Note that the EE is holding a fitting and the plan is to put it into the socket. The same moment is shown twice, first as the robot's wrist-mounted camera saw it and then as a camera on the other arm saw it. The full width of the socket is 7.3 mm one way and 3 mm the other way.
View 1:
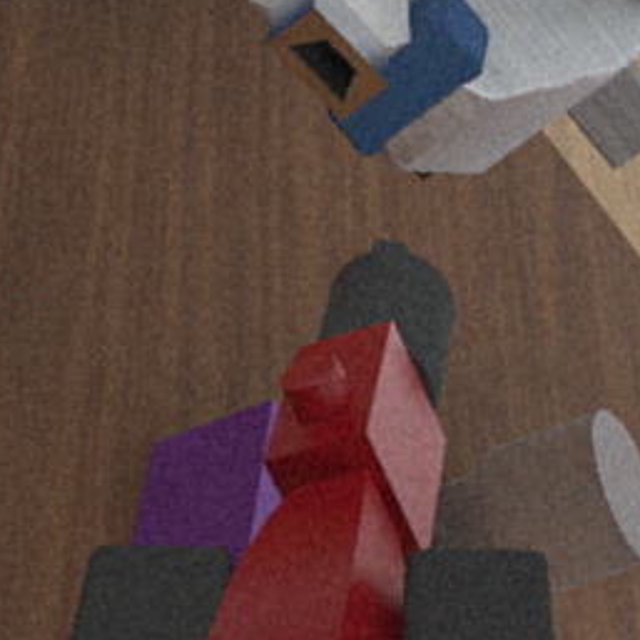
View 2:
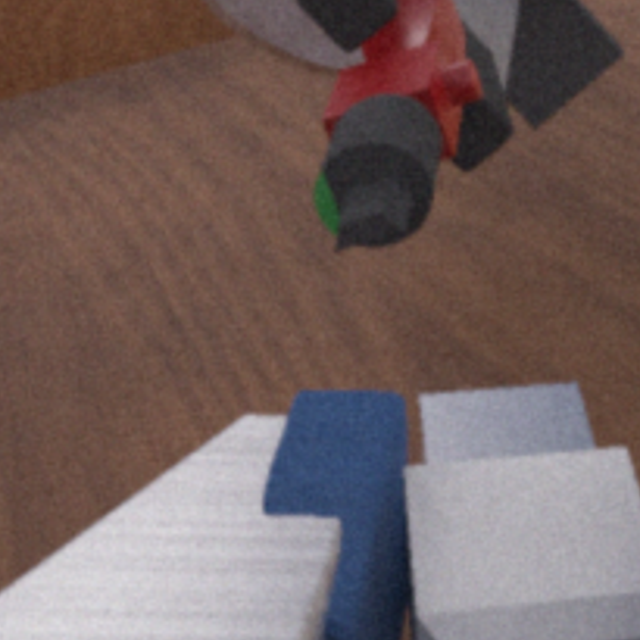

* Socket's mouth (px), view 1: [328, 65]
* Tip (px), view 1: [401, 264]
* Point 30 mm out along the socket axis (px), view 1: [321, 233]
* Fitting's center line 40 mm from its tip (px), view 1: [333, 565]
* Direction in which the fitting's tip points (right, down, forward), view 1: [0.10, -0.44, 0.89]
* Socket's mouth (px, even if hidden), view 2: [498, 427]
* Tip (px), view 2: [364, 230]
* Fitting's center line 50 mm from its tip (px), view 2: [414, 38]
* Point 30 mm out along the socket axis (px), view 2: [460, 221]
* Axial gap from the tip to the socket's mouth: 26.5 mm
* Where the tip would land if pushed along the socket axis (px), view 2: [376, 418]
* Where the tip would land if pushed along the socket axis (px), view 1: [396, 114]

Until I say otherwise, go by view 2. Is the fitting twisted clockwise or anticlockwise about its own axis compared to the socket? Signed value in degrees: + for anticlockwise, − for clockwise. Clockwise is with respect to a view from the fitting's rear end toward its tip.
-18

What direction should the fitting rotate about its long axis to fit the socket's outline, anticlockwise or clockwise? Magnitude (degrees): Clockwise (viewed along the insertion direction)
Anticlockwise, 18°

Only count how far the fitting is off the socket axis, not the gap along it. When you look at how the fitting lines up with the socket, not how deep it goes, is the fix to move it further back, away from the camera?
Yes

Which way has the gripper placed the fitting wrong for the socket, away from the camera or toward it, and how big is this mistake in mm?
Toward the camera, 2.3 mm.

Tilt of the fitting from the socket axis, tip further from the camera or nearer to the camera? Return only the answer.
Nearer

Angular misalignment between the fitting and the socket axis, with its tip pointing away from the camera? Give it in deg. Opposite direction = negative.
-3

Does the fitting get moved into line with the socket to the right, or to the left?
right

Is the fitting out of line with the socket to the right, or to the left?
left

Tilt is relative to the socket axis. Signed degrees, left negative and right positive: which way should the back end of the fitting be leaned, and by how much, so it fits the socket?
-8°

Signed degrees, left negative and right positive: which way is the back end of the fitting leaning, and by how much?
+8°

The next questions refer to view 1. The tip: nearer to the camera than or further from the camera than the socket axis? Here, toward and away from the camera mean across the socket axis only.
Further

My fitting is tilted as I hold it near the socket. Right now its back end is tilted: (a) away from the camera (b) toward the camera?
b

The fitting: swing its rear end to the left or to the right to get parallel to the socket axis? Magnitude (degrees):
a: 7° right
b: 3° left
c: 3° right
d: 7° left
a

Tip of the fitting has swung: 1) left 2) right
2
